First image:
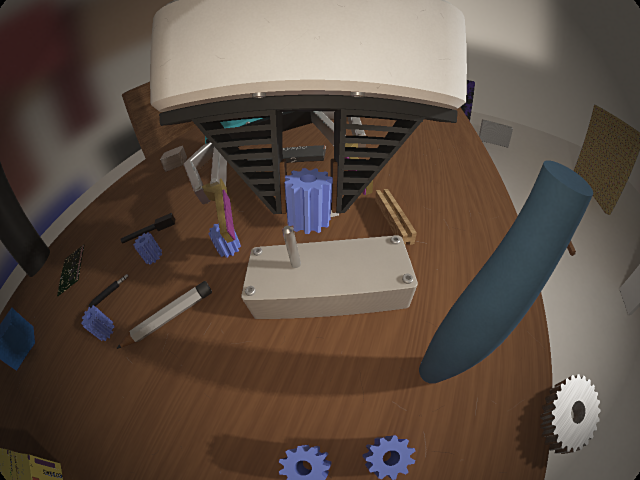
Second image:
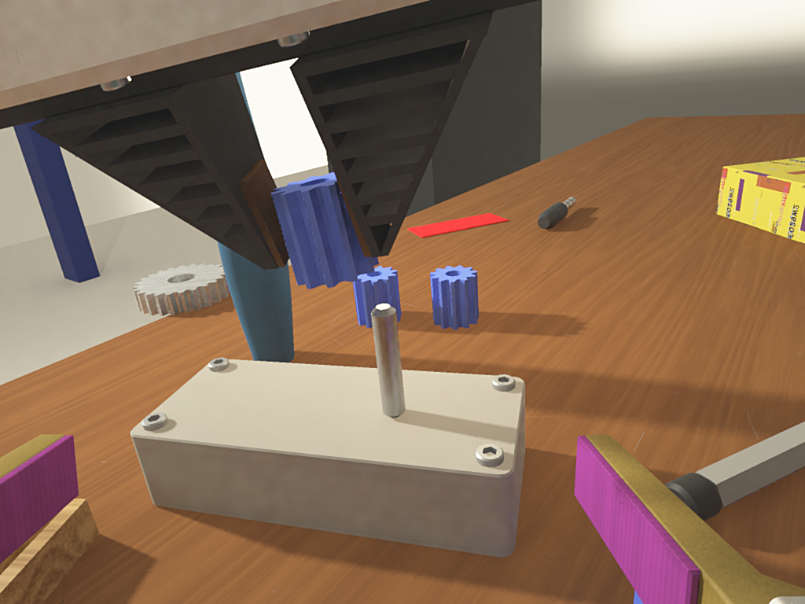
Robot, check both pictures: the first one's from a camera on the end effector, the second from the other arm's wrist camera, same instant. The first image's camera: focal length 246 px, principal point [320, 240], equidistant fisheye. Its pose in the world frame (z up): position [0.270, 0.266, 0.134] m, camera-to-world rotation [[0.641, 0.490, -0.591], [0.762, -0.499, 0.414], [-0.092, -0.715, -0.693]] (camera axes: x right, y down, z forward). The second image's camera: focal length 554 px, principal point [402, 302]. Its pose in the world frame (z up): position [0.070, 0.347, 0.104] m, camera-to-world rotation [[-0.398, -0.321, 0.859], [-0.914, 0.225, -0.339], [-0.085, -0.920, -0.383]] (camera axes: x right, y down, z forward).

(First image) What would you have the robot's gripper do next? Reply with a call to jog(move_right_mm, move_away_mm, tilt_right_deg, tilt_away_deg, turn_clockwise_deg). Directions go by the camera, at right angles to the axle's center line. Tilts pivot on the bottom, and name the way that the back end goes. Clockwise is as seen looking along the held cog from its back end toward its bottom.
jog(-11.1, 6.1, -6, 0, 0)
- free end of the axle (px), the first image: [287, 227]
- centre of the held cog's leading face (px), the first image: [308, 220]
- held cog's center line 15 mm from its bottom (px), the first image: [308, 192]
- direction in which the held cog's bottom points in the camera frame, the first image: [-0.02, 0.74, 0.68]
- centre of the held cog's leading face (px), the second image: [338, 272]
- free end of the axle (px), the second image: [382, 306]
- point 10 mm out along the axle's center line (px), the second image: [378, 266]
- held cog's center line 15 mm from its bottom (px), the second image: [322, 212]
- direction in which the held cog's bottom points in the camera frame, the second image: [0.20, 0.91, 0.37]
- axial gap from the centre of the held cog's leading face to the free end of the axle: 7 mm
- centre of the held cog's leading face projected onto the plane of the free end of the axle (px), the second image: [341, 298]
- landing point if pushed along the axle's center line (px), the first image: [310, 230]
